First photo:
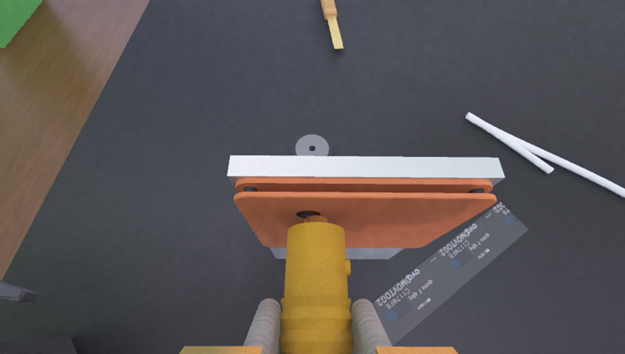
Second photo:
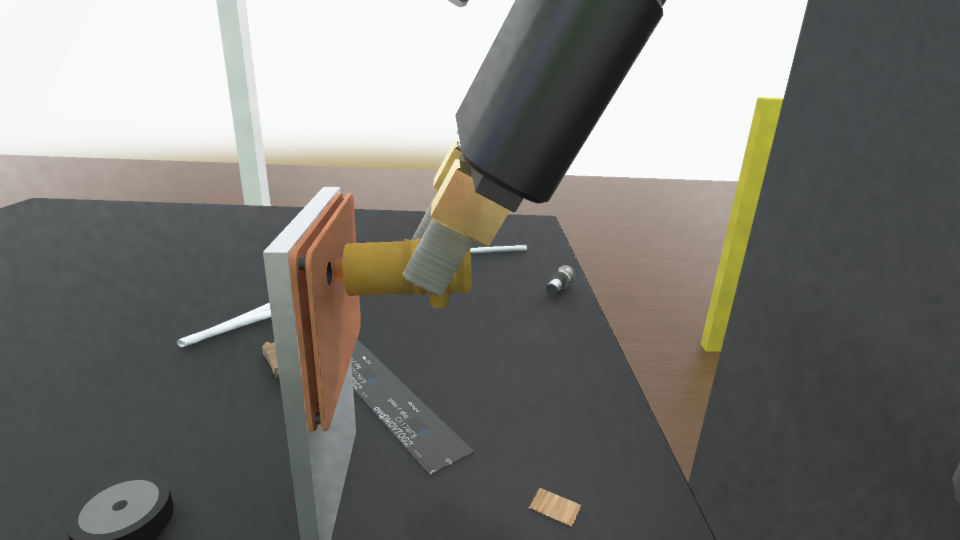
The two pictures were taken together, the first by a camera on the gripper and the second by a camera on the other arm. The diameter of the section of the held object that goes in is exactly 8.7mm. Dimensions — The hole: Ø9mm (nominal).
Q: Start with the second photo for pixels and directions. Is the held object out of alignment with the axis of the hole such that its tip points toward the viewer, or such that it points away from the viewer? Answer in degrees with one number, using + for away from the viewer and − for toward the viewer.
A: 1

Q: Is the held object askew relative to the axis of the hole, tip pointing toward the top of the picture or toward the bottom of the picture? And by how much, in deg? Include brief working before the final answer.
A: Tip at (335, 270)
50 mm back along its center line: (454, 265)
If it were straight, that would be at (454, 271)
The difference has a component of 6.0 px toward the top of the picture
At about 2.34 px/mm, that's 6.0 / 2.34 = 2.6 mm
Its rear end leans asin(2.6 / 50) = 3° that way, so its tip points toward the bottom of the picture
So: Down, 3 degrees

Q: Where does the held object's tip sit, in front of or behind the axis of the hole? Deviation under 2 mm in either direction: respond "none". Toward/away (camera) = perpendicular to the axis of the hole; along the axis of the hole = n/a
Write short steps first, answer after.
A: The second photo: tip at (335, 270), hole at (329, 273)
The first photo: tip at (315, 219), hole at (308, 214)
Let g be the gap along the axis, d the offset away from the second photo's camera, and s the offset downward in the second photo
s ≈ -1.3 mm
In the second photo it looks 2.5 mm out along the axis: 0.98 g + 0.21 d = 2.5
In the first photo it looks 3.0 mm across the axis (right is positive): 0.92 d - 0.38 s = 3.0
Solving: g = 2.0 mm, d = 2.7 mm
So: Behind
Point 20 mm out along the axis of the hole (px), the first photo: (307, 266)
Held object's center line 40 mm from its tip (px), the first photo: (316, 334)
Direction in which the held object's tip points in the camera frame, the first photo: [0.01, -0.87, 0.50]
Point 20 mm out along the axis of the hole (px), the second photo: (377, 273)
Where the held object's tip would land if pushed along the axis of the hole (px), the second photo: (330, 270)
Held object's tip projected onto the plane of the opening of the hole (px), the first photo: (315, 214)
